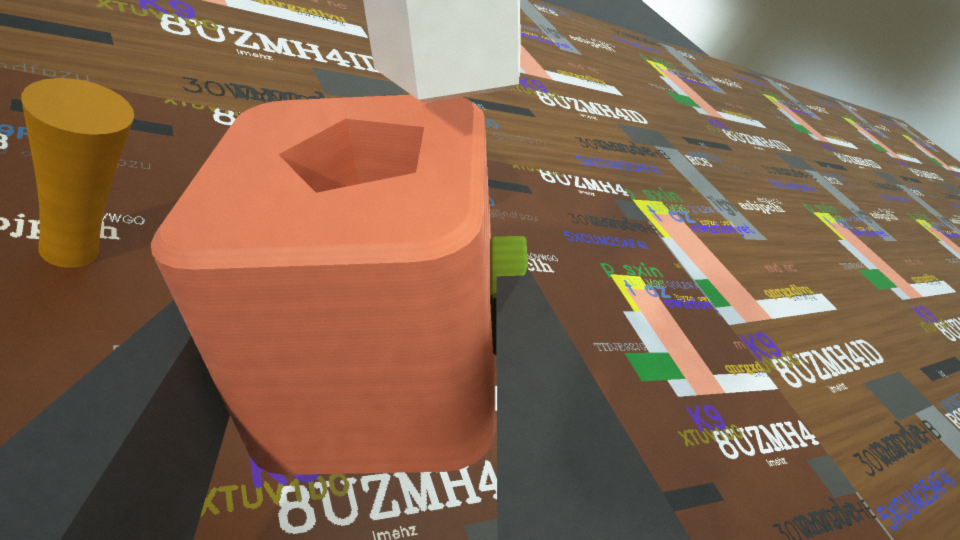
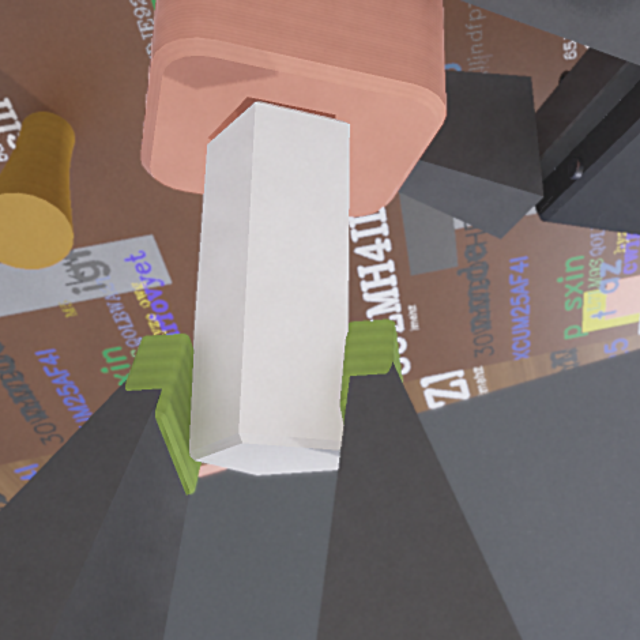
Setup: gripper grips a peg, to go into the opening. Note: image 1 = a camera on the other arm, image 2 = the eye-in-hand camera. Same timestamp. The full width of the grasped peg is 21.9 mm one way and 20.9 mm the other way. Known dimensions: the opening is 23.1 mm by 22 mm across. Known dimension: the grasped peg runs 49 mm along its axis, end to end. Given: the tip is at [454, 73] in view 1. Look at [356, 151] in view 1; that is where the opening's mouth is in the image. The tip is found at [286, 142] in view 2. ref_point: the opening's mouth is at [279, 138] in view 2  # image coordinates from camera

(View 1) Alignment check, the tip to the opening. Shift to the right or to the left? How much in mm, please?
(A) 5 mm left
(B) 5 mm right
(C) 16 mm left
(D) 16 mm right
C

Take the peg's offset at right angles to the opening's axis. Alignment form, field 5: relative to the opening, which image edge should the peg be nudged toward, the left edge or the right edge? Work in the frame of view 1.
Left edge

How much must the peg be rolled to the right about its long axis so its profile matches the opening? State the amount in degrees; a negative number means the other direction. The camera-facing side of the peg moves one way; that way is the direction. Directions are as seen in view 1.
+3
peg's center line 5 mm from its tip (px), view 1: [451, 37]
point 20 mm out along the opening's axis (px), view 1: [329, 16]
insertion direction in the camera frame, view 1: [0.05, 0.77, 0.63]
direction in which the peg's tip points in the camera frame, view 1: [0.05, 0.77, 0.63]
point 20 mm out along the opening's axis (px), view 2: [275, 244]
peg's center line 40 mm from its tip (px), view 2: [277, 398]
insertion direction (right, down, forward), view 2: [-0.02, -0.95, 0.31]
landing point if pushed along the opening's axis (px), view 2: [288, 81]
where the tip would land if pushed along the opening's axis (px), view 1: [460, 141]
